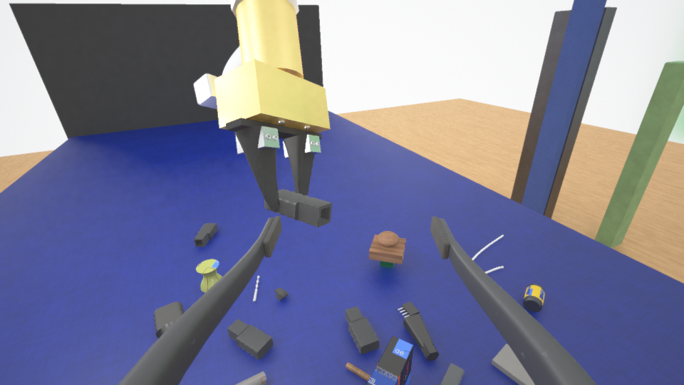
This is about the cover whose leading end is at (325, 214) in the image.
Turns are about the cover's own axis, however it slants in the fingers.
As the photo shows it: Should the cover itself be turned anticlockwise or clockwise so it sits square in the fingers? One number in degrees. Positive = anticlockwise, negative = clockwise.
-7
